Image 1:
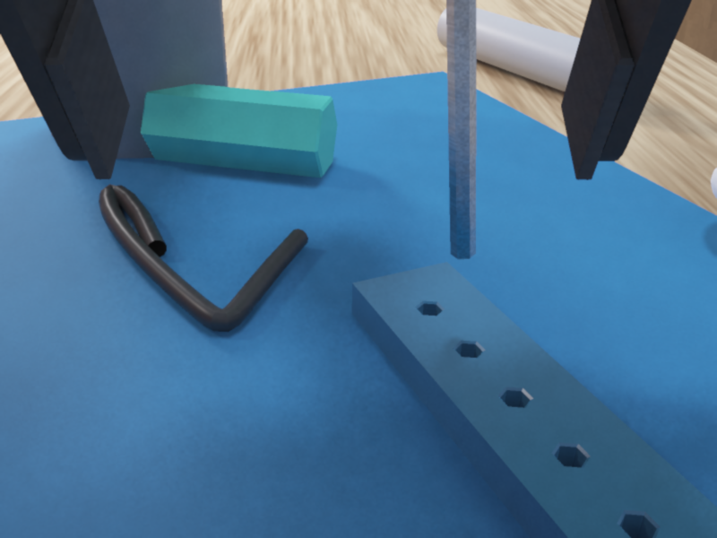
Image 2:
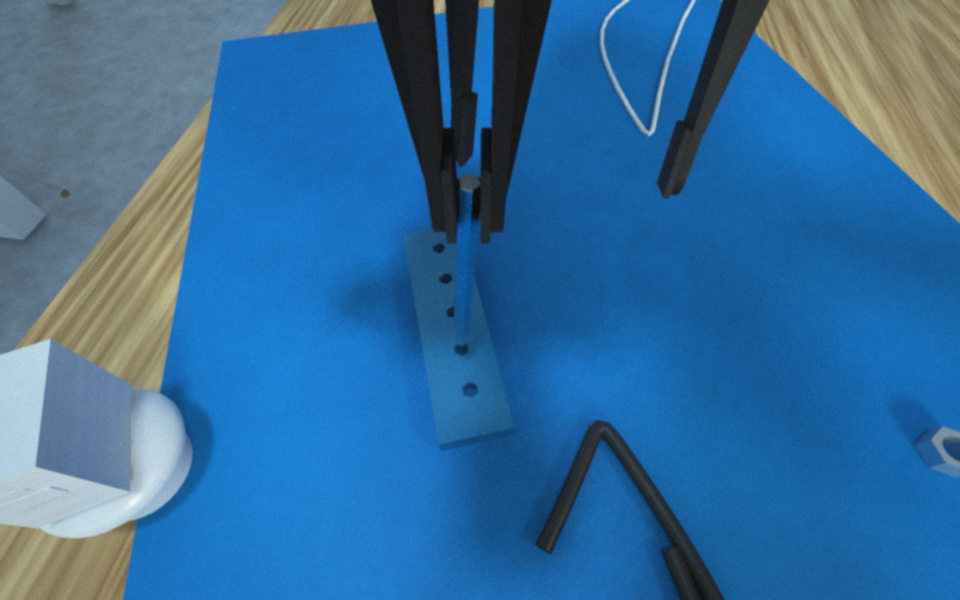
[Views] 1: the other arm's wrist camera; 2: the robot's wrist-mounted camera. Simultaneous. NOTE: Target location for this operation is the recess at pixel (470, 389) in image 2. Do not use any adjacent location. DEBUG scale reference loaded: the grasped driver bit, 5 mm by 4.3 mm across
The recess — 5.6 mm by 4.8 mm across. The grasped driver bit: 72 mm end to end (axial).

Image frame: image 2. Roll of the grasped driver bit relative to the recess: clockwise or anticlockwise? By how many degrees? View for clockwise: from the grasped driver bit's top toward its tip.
0°
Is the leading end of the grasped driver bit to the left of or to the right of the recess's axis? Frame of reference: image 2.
left
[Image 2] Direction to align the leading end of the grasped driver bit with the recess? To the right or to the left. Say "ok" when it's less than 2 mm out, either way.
ok
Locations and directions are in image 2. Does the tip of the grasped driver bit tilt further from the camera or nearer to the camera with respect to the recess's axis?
further
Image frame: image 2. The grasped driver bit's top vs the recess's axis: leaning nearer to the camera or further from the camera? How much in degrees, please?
4° nearer
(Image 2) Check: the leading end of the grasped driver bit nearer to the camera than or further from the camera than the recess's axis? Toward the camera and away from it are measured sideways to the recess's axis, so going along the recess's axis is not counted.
further
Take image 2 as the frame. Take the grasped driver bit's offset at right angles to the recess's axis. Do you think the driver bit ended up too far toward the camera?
No
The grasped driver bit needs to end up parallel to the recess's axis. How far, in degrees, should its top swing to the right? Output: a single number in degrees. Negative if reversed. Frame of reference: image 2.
-4
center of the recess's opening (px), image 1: (429, 308)
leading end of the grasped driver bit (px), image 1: (463, 254)
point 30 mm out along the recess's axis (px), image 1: (440, 183)
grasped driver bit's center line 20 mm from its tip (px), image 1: (462, 158)
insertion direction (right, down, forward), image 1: [-0.02, 0.86, 0.51]
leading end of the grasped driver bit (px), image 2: (460, 339)
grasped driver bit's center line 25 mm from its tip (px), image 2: (462, 302)
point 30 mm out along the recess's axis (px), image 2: (466, 350)
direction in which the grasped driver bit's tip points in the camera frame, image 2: [-0.06, 0.49, 0.87]
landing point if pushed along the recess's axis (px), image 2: (463, 363)
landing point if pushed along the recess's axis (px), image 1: (455, 332)
